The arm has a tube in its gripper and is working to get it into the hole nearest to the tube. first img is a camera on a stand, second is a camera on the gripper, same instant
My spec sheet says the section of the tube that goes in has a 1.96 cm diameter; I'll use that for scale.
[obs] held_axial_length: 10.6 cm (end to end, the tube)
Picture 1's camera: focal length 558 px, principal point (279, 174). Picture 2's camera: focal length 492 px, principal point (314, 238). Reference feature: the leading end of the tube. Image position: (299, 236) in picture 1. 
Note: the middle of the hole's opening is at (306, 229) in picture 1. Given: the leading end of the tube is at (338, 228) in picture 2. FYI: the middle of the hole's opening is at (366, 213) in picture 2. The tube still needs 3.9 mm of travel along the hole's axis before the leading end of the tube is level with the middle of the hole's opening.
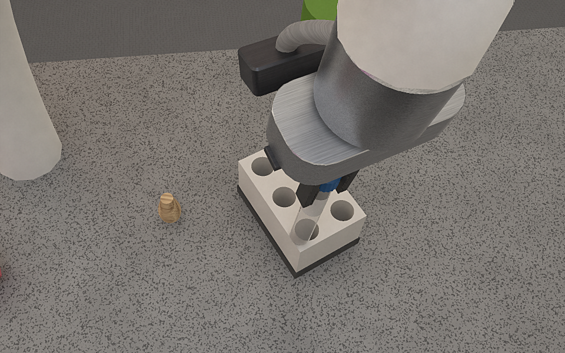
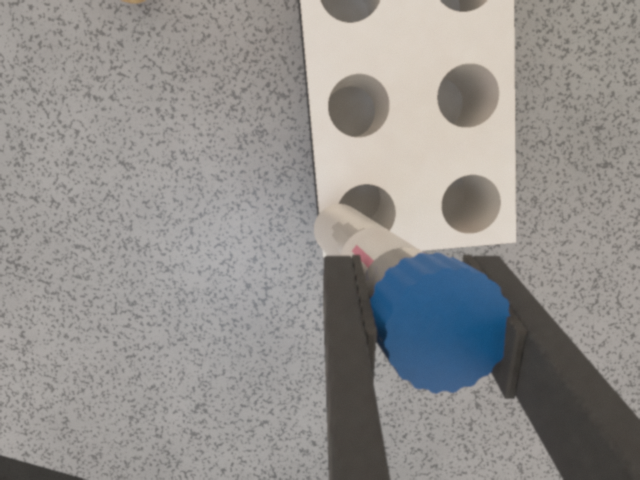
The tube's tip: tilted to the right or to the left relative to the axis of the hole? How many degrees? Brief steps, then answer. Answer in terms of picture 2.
Tip at (338, 228)
50 mm back along its center line: (370, 259)
If it were straight, that would be at (346, 259)
The difference has a component of 24.9 px to the right
At about 3.42 px/mm, that's 24.9 / 3.42 = 7.3 mm
Its back end leans asin(7.3 / 50) = 8° that way, so its tip points to the left
Final answer: 8 degrees left
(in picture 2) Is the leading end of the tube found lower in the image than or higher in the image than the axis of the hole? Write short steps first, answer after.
Tip at (338, 228), hole at (366, 213)
Gap along the axis ≈ 3.9 mm
Pushed straight in, it lands at (337, 226)
Its miss has a component of 13.1 px toward the bottom of the picture
Scale that way ≈ 2.48 px/mm
Offset = 13.1 / 2.48 = 5.3 mm
Final answer: Lower
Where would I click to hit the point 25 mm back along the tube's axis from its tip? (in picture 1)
(305, 223)
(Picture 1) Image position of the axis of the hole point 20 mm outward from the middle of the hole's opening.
(308, 219)
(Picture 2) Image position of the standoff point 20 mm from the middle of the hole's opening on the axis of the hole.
(371, 222)
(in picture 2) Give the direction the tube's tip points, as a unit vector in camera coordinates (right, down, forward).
[-0.15, -0.20, 0.97]
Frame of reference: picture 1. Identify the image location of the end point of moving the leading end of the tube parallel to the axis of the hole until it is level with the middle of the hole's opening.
(299, 238)
